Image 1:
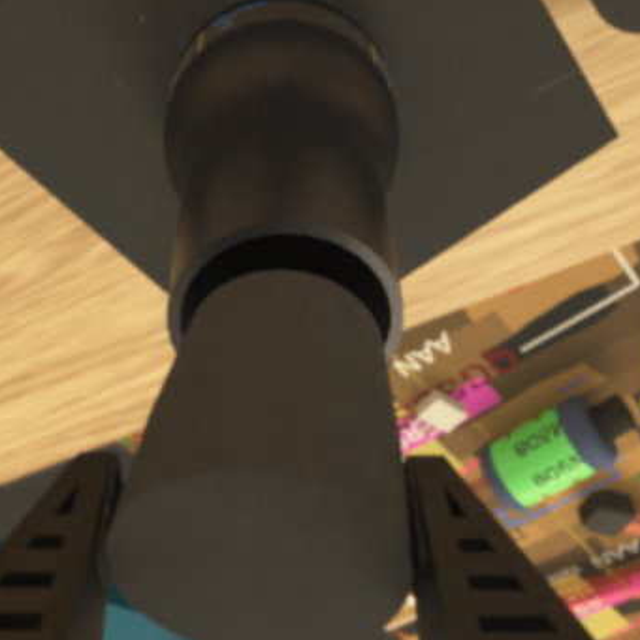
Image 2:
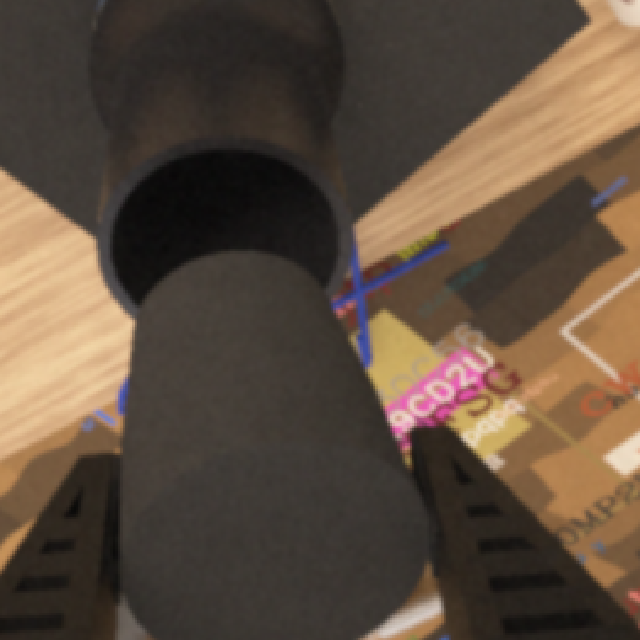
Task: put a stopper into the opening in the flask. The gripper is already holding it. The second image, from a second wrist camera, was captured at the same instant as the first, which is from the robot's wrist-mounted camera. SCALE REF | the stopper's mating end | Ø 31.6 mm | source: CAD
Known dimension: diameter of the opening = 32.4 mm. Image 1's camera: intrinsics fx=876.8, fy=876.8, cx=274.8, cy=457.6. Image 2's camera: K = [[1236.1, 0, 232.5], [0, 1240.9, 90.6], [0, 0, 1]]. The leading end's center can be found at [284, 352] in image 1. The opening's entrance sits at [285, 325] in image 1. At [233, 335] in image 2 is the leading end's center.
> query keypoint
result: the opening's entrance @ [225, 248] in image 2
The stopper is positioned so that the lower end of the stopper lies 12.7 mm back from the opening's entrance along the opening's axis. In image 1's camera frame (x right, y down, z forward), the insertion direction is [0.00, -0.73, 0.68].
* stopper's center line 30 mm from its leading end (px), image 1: [264, 520]
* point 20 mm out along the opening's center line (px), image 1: [287, 416]
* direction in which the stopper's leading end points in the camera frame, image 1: [0.09, -0.73, 0.68]
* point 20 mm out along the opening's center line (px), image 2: [229, 340]
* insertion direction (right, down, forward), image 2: [-0.03, -0.46, 0.88]
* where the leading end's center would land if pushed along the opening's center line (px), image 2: [230, 278]
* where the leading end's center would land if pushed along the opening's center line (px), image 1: [283, 297]

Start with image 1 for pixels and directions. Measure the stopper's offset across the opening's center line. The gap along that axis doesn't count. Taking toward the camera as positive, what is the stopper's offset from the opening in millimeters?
5.3 mm

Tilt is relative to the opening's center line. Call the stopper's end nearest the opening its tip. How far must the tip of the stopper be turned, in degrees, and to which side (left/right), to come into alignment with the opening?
5 degrees, left

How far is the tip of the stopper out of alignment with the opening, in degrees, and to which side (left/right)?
5 degrees, right
